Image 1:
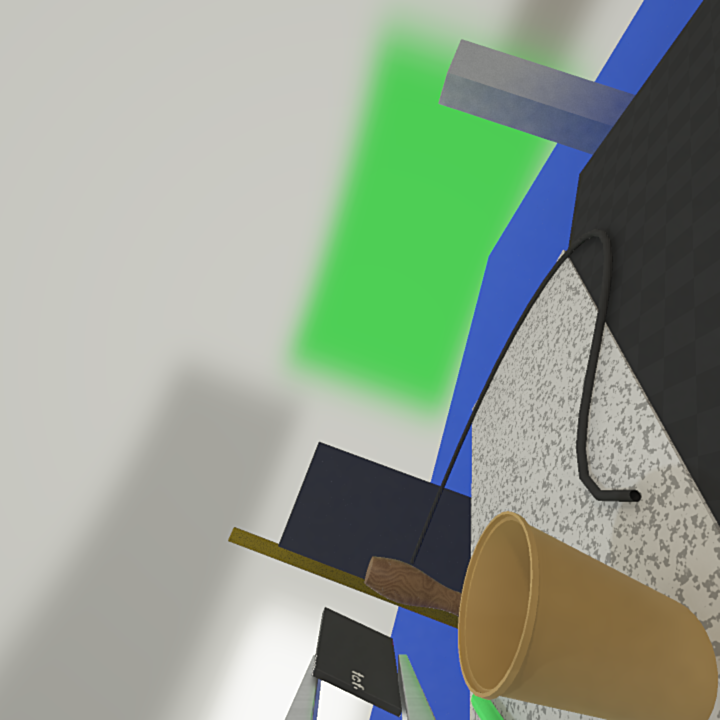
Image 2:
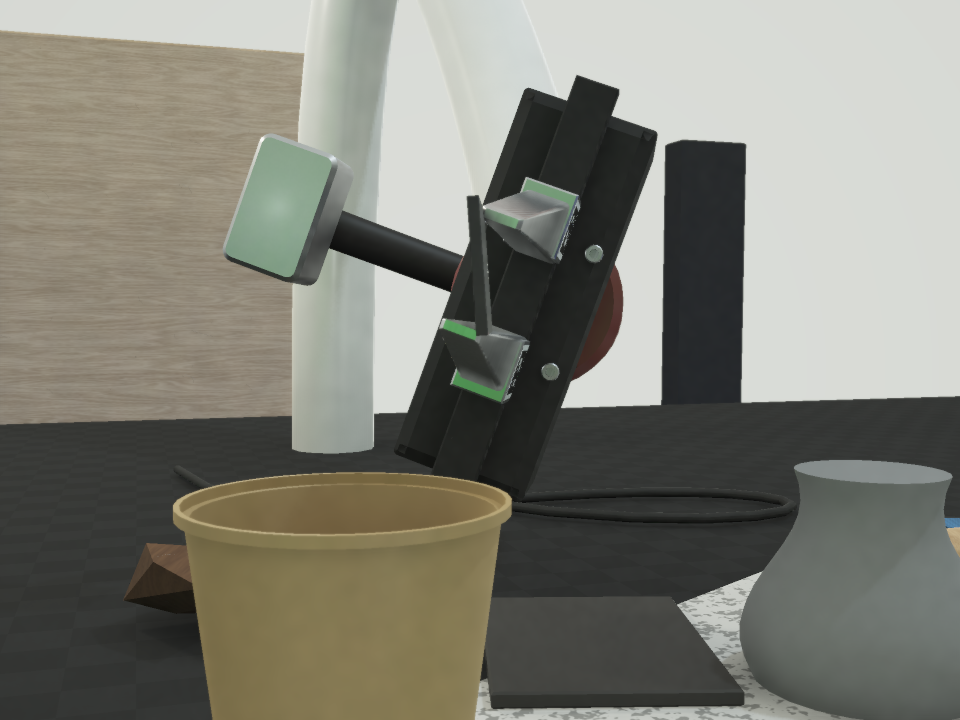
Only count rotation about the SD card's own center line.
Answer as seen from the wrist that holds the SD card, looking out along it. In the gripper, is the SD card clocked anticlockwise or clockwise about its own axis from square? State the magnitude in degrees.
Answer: Clockwise, 24°

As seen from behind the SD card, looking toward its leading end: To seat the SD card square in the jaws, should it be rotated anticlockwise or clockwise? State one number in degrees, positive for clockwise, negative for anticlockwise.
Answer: -24

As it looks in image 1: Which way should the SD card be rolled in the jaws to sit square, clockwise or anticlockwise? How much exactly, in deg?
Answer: Anticlockwise, 24°

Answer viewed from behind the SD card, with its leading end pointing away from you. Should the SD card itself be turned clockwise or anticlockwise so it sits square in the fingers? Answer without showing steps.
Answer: Anticlockwise
